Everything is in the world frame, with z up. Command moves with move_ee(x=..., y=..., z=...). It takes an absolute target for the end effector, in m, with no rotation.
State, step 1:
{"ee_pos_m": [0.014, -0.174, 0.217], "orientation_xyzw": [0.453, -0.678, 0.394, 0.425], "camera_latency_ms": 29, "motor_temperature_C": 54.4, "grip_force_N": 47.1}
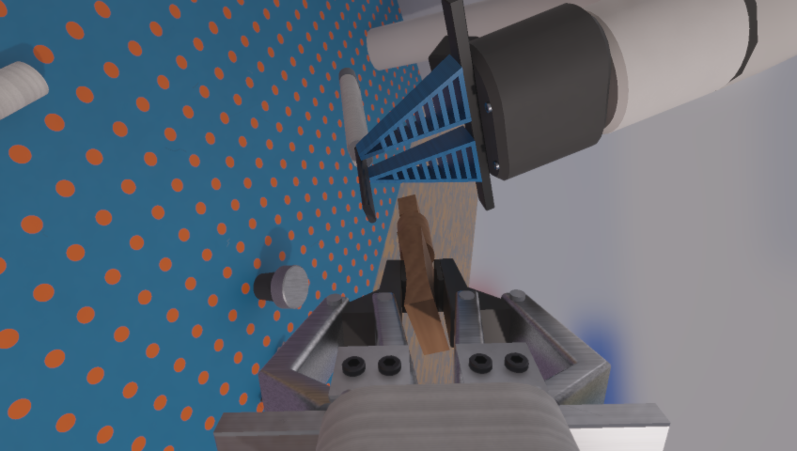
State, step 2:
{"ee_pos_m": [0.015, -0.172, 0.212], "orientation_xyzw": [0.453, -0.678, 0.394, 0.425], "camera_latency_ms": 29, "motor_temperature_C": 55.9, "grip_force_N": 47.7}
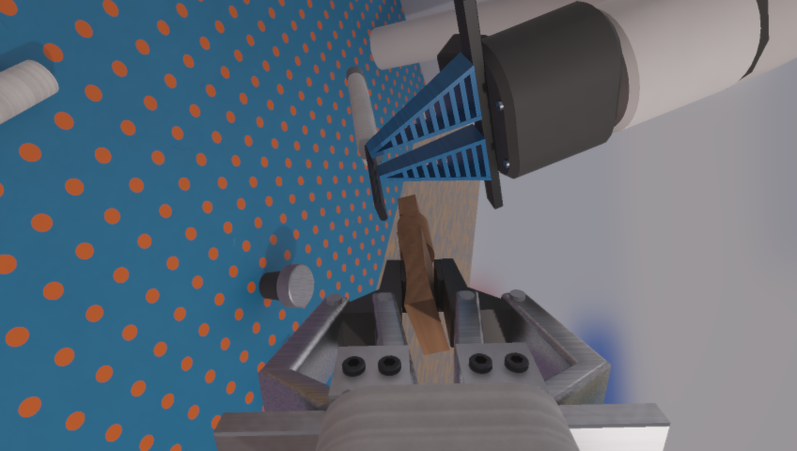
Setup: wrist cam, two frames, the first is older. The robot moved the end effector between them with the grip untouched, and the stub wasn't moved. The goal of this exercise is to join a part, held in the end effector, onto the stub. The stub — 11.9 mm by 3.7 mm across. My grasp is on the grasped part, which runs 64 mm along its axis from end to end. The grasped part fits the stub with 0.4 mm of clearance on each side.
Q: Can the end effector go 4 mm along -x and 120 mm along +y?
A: move_ee(x=0.011, y=-0.052, z=0.212)
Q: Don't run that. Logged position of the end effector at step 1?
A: [0.014, -0.174, 0.217]
